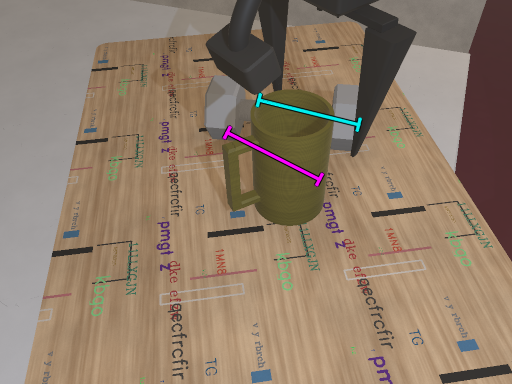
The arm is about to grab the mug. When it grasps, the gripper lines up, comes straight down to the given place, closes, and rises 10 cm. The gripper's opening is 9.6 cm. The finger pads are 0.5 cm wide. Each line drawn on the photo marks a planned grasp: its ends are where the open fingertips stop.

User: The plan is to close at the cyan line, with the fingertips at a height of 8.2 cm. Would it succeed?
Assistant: No

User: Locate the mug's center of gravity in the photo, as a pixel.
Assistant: (283, 166)
